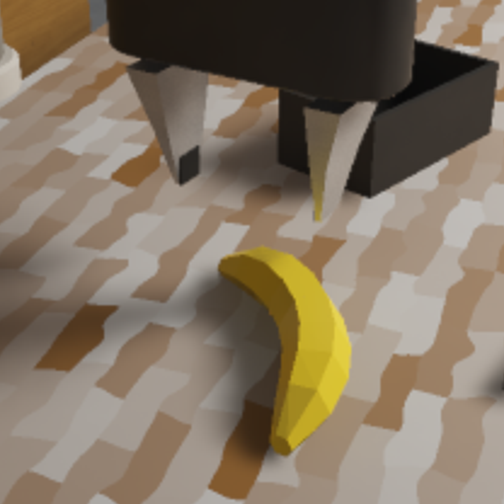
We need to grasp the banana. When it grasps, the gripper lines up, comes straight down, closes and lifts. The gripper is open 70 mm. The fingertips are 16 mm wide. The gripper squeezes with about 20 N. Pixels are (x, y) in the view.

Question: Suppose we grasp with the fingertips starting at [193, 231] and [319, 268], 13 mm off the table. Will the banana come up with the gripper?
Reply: No.
